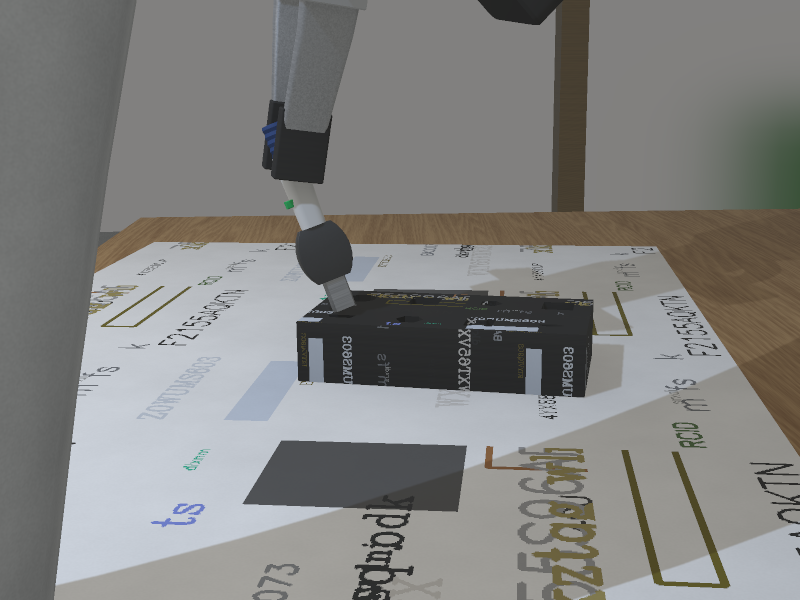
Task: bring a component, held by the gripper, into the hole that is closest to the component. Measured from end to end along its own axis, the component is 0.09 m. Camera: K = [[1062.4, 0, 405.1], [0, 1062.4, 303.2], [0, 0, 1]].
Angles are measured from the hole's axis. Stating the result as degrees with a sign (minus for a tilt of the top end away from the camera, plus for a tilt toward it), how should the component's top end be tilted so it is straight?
+6.9°
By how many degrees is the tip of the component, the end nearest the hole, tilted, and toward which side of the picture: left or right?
19.5° to the right
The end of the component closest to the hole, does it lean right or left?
It leans right.
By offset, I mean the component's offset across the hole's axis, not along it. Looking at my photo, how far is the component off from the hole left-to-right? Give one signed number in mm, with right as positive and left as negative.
+2.1 mm
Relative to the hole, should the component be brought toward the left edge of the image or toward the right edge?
It should be brought toward the left edge.
